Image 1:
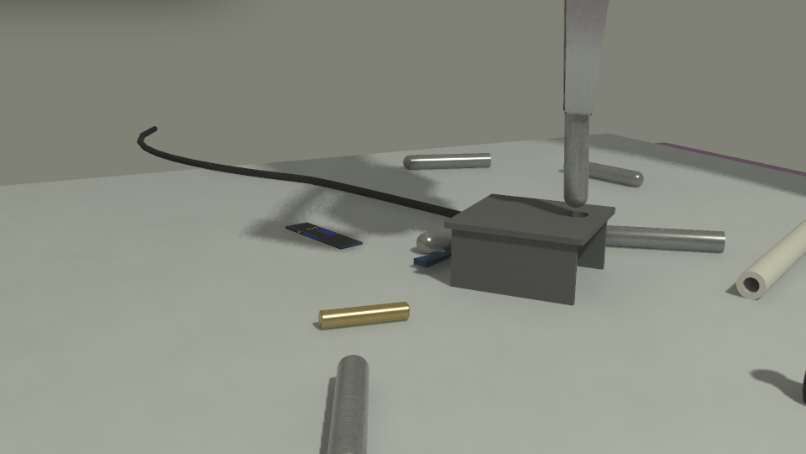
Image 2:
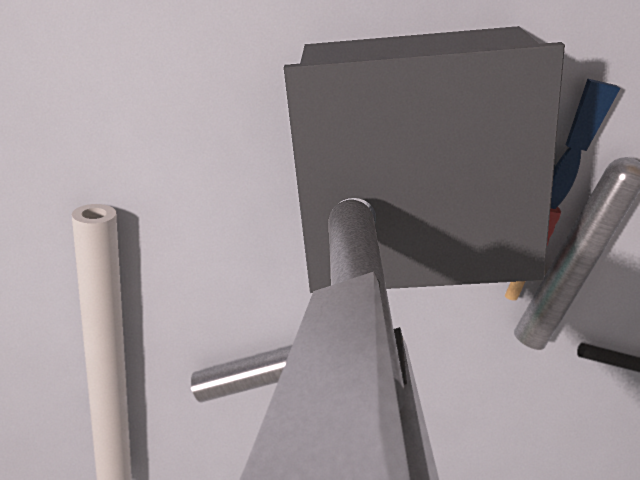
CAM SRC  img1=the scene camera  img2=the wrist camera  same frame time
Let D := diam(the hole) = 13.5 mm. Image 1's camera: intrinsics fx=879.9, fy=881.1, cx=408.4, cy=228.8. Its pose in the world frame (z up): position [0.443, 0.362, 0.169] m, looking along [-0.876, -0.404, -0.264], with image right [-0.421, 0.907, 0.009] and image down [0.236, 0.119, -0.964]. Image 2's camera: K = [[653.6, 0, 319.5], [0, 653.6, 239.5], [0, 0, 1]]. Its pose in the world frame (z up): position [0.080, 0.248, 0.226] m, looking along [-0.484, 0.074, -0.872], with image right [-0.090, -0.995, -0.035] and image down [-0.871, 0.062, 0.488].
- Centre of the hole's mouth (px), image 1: [575, 214]
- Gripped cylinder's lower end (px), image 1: [575, 207]
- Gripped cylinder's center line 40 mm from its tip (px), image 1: [576, 131]
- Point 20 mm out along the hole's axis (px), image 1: [578, 177]
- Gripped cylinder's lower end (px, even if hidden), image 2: [350, 212]
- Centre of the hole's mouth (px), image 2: [353, 218]
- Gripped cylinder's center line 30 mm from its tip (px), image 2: [356, 266]
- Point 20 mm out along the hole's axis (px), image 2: [354, 252]
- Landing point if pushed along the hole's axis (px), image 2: [350, 204]
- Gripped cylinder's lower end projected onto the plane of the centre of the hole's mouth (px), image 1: [575, 216]
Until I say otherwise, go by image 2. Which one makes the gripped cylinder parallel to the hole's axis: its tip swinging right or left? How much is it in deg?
Right, 2 degrees
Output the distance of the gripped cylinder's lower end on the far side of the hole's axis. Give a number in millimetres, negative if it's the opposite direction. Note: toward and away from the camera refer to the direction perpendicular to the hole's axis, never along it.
-4.6
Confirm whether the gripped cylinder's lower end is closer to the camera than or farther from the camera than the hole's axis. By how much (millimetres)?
Closer, 4.6 mm
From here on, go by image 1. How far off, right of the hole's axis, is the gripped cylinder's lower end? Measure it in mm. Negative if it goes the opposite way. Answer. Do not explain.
-0.4
